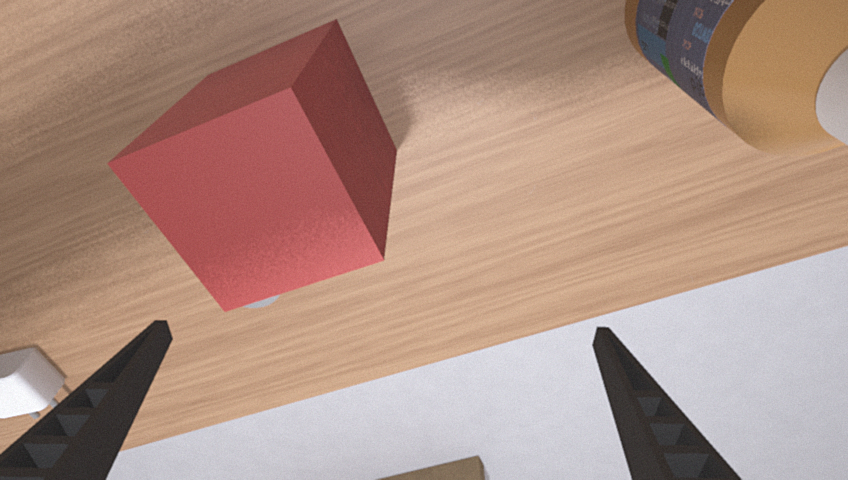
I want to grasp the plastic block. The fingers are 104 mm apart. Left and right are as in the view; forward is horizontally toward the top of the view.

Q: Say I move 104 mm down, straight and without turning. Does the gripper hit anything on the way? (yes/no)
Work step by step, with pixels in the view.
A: Path of the gripper's tip: (382, 332) to (400, 154)
Height above the table: 141 mm to 37 mm
After 52 mm, a finger hits the plastic block at (235, 227).
Answer: yes

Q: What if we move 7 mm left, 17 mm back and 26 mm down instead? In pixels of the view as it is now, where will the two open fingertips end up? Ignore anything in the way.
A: (196, 311) and (541, 316)

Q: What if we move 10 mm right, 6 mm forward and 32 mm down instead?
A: (244, 238) and (605, 244)

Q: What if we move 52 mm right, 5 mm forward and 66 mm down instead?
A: (394, 185) and (699, 189)

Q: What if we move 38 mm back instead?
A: (204, 428) and (571, 433)

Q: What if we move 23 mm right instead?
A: (265, 330) and (690, 336)

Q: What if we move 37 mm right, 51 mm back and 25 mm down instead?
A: (348, 390) and (658, 394)

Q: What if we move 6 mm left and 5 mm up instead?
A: (135, 344) and (573, 350)
